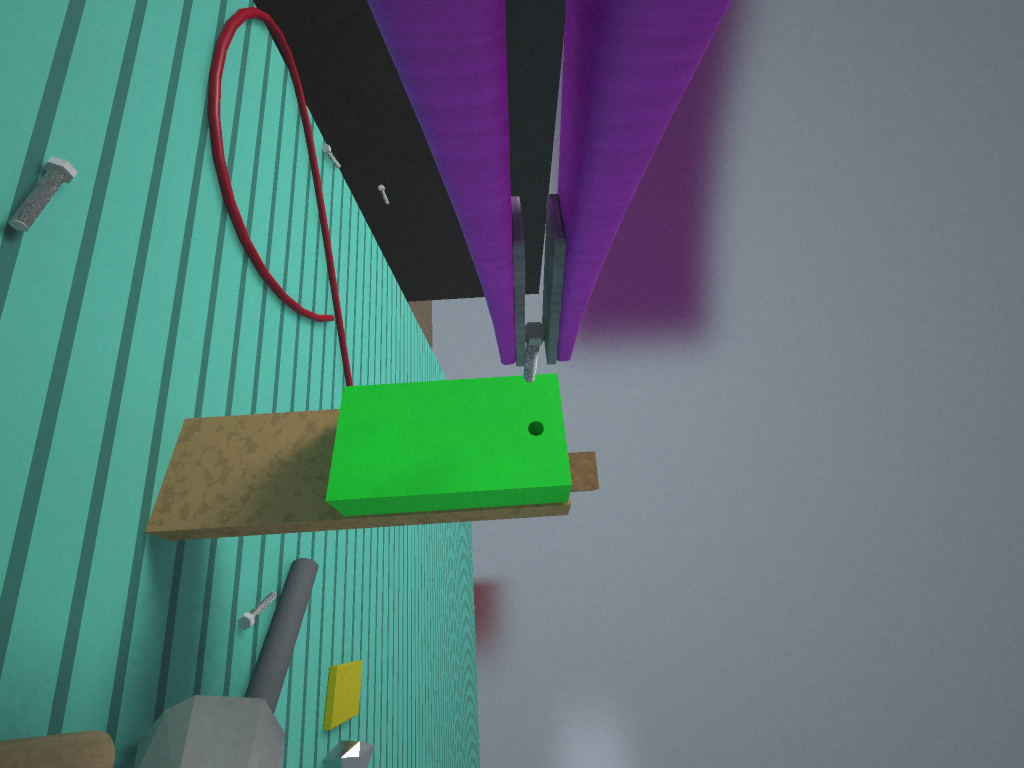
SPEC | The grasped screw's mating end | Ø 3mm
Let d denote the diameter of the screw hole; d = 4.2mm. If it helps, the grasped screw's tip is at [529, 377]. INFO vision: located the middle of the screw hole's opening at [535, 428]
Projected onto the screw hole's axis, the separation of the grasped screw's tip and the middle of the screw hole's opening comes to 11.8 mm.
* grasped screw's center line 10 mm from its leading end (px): [531, 355]
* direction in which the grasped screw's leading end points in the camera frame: [-0.03, 0.49, 0.87]
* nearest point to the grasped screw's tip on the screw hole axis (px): [536, 406]

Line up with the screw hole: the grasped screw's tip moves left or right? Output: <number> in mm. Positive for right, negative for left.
2.0

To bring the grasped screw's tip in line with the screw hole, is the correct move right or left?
right

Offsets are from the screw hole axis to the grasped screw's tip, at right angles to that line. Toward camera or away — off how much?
8.2 mm away from the camera.

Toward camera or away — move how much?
8.2 mm toward the camera.

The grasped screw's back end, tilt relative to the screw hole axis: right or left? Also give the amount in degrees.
3° right

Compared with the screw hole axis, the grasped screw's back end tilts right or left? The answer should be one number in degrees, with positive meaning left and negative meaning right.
-3

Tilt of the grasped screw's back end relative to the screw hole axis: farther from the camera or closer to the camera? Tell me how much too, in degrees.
2° closer
